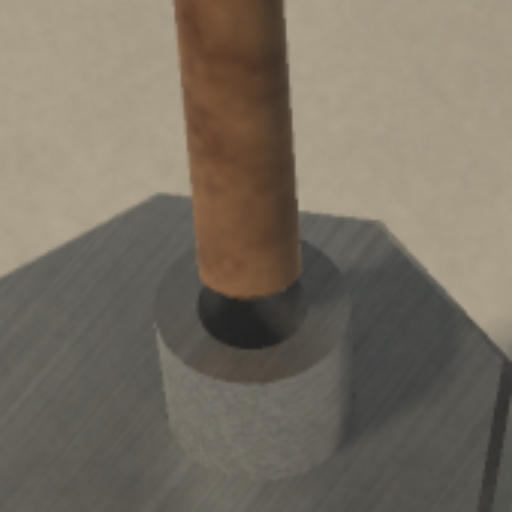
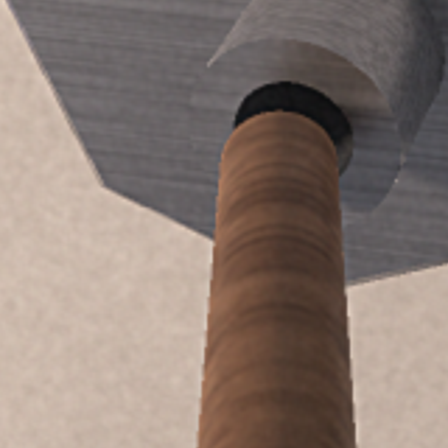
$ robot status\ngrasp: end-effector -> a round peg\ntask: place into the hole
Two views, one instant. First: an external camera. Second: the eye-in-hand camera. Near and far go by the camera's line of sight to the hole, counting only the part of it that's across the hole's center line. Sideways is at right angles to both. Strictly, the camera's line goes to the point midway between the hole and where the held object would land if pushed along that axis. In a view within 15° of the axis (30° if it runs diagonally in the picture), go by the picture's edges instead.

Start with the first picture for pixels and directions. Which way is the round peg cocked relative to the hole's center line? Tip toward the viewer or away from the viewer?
Toward

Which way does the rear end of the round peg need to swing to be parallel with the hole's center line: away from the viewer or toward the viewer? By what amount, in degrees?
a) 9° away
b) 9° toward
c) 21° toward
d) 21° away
c
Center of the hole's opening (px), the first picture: [252, 305]
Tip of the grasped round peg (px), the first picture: [251, 278]
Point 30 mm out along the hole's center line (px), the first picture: [228, 44]
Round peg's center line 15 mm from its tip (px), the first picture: [237, 108]
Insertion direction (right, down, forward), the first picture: [-0.07, 0.50, 0.86]
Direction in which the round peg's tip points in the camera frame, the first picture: [-0.02, 0.77, 0.64]
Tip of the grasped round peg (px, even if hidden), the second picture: [279, 163]
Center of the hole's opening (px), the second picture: [293, 136]
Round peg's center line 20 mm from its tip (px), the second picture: [278, 271]
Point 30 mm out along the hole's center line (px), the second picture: [150, 386]
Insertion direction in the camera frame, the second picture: [0.22, -0.43, 0.88]
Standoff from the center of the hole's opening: 0.36 cm
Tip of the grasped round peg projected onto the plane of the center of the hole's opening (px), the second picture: [293, 137]
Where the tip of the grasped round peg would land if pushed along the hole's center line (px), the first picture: [253, 306]
